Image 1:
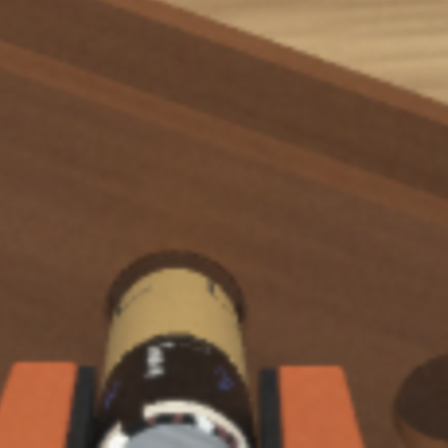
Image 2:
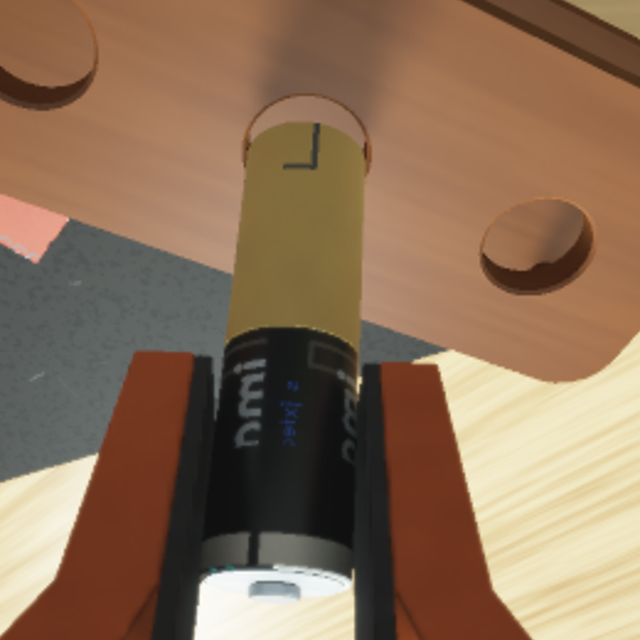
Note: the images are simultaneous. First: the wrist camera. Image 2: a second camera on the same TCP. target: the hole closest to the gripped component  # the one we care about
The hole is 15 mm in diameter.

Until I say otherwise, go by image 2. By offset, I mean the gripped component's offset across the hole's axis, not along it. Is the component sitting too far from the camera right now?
No

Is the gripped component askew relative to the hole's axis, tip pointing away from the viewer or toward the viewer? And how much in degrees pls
toward, 23°

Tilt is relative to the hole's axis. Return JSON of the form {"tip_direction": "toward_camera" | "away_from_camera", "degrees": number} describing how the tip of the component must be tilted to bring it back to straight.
{"tip_direction": "away_from_camera", "degrees": 23}

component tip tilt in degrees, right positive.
2

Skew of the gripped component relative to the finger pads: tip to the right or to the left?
right

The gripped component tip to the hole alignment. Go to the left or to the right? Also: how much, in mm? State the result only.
0.0 mm
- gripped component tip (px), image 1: (174, 339)
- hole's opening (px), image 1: (175, 317)
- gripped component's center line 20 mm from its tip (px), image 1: (174, 396)
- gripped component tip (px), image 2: (306, 160)
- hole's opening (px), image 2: (307, 155)
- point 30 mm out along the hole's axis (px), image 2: (303, 303)
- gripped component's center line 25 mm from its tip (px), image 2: (292, 344)
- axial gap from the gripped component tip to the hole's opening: 2.6 mm
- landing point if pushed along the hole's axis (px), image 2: (306, 150)
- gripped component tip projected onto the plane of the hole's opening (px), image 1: (175, 323)
